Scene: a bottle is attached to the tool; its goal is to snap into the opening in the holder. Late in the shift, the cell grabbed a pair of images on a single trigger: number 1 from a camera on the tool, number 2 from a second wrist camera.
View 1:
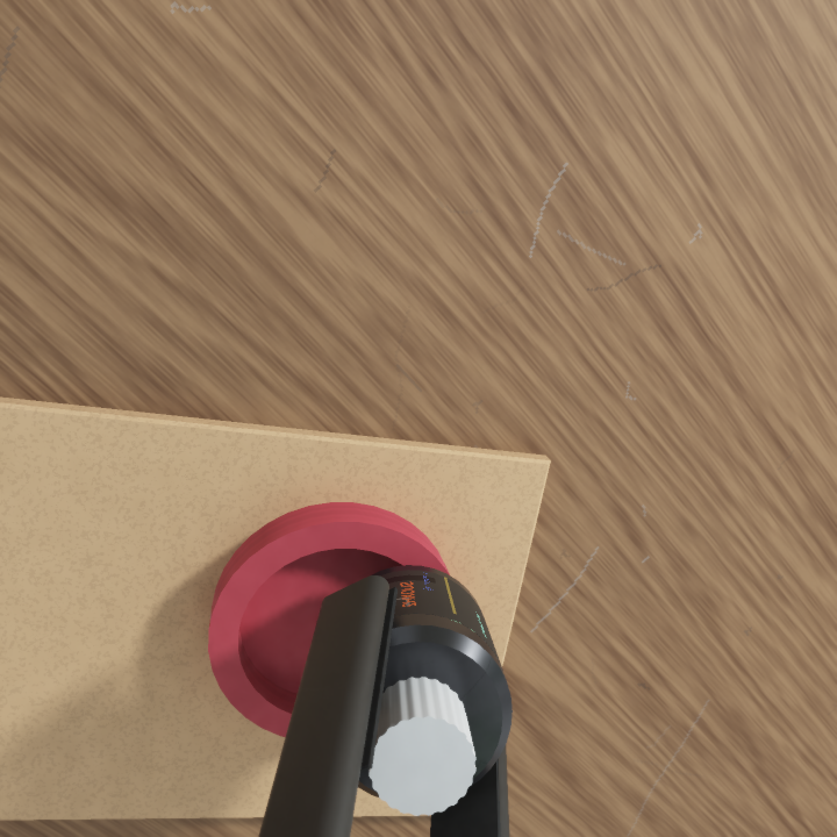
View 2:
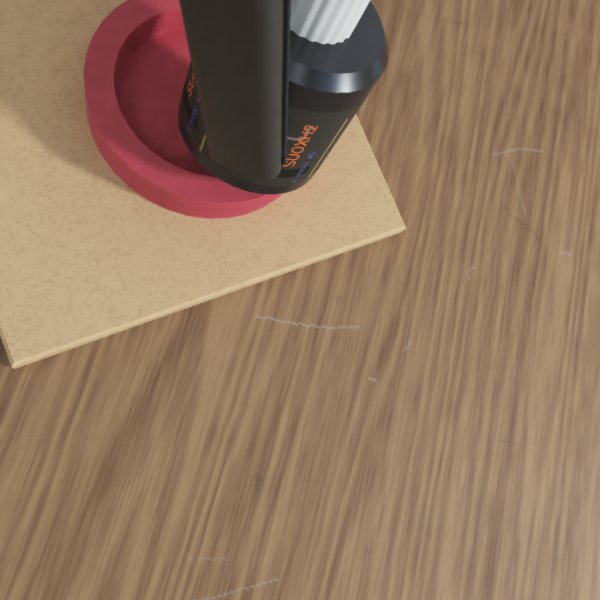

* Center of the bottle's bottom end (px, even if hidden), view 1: (408, 636)
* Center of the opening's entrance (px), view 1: (339, 637)
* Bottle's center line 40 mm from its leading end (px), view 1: (420, 746)
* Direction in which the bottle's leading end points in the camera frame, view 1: [-0.06, -0.14, 0.99]
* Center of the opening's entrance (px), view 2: (211, 90)
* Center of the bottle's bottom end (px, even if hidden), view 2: (250, 136)
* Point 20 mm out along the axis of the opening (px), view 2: (229, 29)
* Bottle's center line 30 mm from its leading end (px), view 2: (303, 22)
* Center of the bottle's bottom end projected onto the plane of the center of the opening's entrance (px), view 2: (247, 143)
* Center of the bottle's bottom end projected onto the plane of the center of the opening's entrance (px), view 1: (406, 627)

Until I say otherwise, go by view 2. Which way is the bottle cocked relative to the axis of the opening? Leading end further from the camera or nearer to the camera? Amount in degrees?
Nearer, 12°

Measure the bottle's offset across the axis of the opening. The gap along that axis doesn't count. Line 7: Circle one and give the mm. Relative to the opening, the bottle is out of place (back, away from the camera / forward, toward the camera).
Forward, toward the camera, 8.5 mm

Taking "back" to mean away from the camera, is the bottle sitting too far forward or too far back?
too far forward

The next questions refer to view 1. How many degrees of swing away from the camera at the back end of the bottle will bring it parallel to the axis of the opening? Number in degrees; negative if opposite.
11

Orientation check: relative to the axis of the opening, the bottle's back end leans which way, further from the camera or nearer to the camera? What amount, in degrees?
Nearer, 11°
